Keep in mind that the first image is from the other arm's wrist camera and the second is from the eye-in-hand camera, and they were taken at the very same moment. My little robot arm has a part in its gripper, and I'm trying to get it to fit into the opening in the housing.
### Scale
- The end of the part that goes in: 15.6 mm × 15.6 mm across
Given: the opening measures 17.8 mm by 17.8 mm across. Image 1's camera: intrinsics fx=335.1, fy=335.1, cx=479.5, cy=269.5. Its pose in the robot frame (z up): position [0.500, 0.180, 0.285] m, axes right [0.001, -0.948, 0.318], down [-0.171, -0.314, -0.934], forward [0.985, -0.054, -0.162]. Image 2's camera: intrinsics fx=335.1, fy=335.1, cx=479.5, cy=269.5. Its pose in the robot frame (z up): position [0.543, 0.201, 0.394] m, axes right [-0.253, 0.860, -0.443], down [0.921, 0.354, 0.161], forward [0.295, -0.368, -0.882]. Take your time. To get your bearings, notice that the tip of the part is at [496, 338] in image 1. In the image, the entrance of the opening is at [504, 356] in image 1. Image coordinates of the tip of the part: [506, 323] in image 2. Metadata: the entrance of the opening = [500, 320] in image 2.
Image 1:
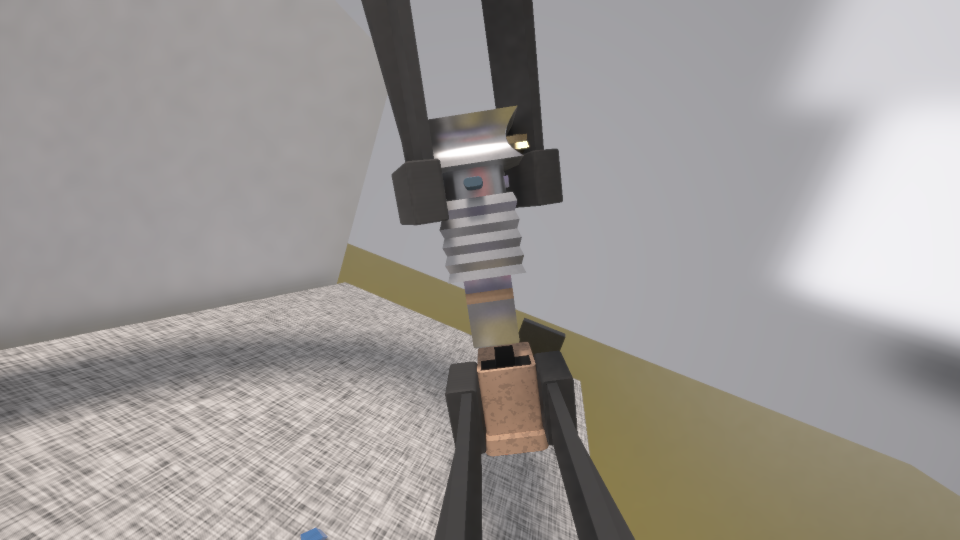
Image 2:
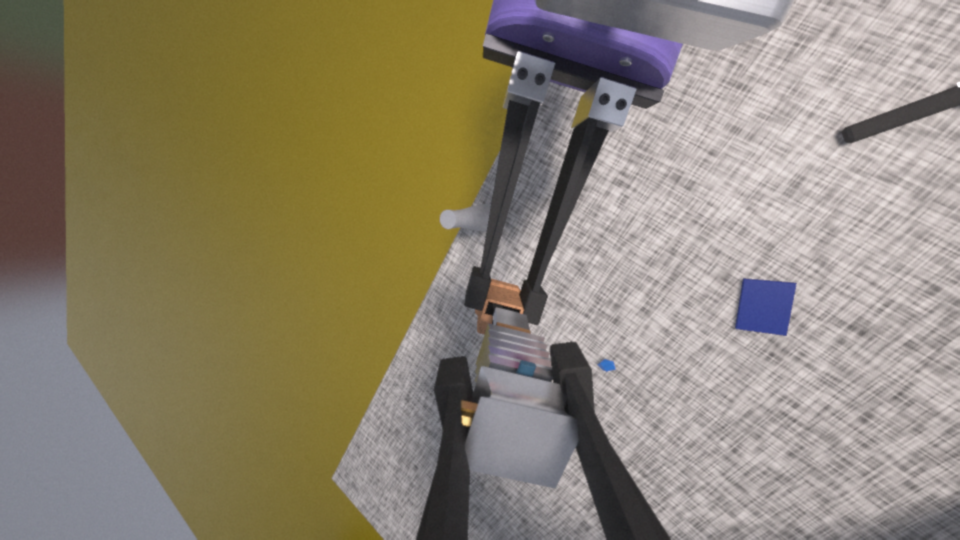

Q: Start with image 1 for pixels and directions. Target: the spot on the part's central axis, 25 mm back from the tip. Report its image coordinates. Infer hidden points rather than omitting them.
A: [486, 270]
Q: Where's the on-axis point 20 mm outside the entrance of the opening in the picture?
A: [497, 304]
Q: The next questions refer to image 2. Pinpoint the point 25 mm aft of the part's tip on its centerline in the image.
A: [509, 352]
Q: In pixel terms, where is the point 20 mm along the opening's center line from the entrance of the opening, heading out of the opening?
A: [502, 338]
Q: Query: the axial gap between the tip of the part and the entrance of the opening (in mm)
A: 8.5
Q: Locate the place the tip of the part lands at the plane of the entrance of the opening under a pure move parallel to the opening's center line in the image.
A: [505, 316]
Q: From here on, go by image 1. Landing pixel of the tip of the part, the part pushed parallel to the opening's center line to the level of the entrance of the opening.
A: [499, 360]
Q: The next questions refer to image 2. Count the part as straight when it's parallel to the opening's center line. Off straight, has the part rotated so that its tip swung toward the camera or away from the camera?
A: Toward the camera
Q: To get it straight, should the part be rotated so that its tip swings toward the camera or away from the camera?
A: Away from the camera
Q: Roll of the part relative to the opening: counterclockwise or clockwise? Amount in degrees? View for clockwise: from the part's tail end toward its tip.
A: 0.5° counterclockwise
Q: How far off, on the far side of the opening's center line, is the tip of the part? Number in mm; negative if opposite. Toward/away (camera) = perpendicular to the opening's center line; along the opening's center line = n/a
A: -1.6
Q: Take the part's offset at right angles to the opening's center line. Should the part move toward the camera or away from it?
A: away
